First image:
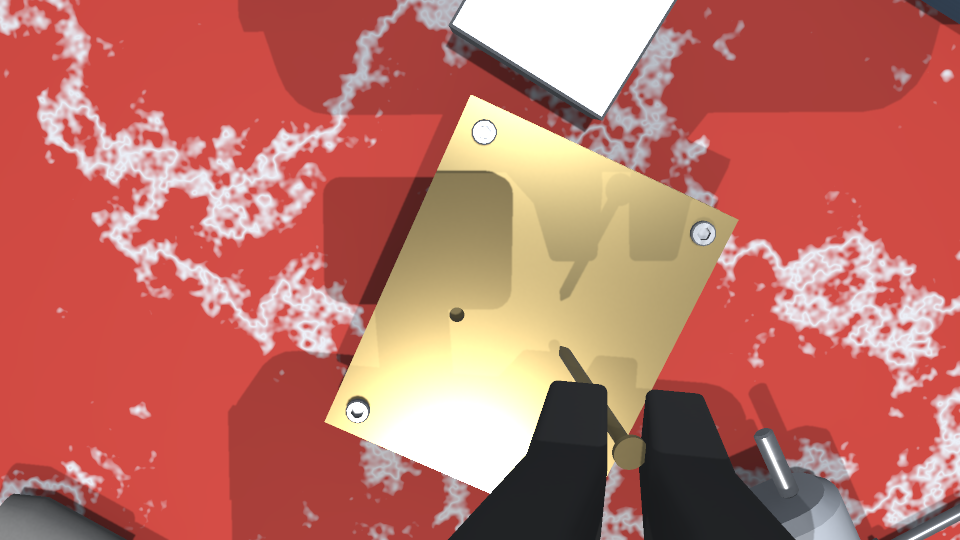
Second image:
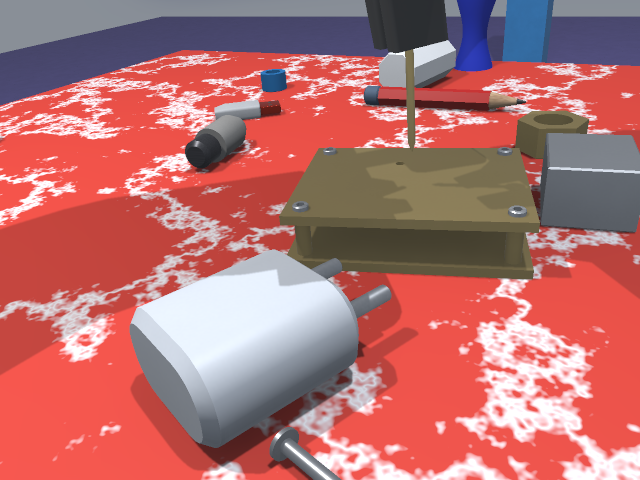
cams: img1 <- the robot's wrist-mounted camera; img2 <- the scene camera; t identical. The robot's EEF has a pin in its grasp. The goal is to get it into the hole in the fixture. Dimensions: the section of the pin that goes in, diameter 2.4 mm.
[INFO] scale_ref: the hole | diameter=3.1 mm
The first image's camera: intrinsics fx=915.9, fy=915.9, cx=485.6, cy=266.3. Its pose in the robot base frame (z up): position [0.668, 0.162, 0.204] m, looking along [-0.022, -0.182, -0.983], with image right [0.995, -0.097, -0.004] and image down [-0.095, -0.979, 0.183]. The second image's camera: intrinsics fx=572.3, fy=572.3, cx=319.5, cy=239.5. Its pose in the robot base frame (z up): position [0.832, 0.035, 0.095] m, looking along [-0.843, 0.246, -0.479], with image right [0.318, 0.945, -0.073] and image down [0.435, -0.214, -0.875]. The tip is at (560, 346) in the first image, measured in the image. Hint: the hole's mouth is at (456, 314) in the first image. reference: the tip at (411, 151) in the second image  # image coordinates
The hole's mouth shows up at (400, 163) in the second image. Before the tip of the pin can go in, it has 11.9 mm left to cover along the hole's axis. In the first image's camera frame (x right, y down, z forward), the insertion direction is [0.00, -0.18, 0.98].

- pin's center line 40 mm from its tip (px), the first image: (620, 437)
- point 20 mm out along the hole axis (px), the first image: (453, 339)
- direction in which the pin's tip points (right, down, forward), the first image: [-0.15, -0.27, 0.95]
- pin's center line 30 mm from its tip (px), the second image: (409, 59)
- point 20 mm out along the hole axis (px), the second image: (399, 108)
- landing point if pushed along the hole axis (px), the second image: (411, 186)
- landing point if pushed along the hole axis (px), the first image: (556, 331)
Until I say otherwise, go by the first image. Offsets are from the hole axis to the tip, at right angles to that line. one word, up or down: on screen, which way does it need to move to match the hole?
up
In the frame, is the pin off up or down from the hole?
down
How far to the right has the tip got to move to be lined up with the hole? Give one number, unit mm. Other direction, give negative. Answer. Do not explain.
-20.7
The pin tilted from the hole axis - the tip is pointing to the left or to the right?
left
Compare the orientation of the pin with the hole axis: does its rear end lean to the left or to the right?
right
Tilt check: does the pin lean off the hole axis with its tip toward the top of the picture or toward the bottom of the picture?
up
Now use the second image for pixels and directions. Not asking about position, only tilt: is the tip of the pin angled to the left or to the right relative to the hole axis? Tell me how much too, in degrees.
right, 2°
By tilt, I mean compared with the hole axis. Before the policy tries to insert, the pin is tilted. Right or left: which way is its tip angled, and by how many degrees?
Right, 2 degrees
